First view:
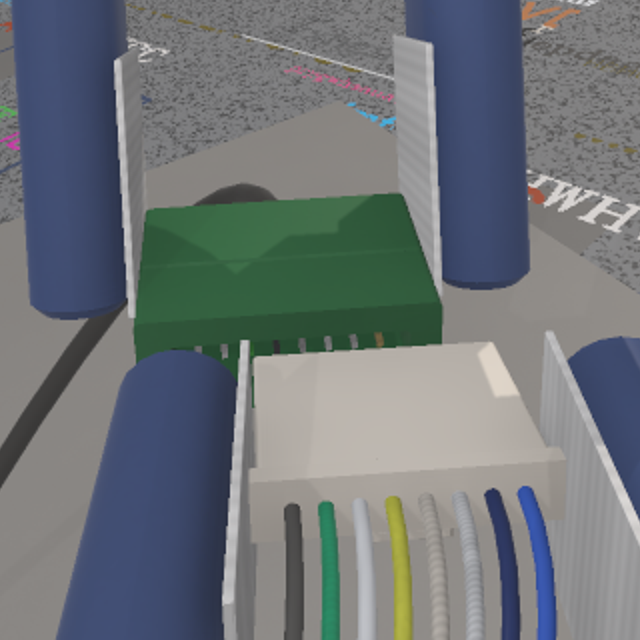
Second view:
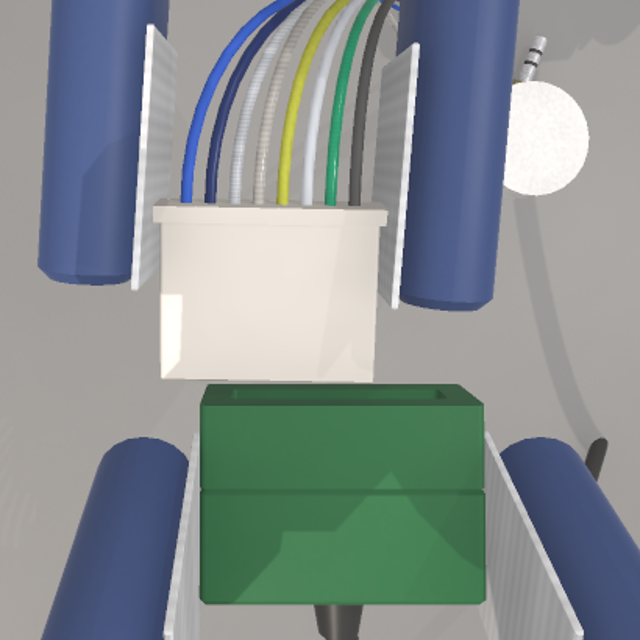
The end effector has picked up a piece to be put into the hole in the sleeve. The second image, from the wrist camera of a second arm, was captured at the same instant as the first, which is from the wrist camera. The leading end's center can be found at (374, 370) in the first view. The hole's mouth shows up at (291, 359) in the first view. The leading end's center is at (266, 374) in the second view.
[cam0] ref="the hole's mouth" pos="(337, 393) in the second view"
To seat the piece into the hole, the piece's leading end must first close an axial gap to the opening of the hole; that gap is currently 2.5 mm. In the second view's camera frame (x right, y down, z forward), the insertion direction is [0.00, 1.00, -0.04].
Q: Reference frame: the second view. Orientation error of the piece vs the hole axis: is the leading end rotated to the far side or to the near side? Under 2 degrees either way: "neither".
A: Far side
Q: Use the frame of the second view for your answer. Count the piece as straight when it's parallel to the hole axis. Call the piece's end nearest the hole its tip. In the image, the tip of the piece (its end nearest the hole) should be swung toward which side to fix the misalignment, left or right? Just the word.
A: right
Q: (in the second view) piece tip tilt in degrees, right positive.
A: -2
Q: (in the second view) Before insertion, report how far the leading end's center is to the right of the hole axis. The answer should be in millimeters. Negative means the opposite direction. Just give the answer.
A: -9.1
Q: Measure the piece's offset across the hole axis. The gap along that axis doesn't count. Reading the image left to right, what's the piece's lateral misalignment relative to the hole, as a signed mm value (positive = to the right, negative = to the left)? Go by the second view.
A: -9.1 mm
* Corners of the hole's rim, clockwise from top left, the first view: (167, 348), (410, 330), (409, 371), (171, 389)
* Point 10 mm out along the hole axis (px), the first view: (298, 425)
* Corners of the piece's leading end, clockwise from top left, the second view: (165, 364), (368, 368), (373, 384), (159, 380)
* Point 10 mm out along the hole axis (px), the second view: (337, 316)
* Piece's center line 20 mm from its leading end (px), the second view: (269, 222)
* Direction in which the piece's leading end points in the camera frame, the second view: [-0.02, 0.99, 0.16]
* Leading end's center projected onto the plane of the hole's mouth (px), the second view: (266, 393)
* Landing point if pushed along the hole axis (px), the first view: (370, 354)
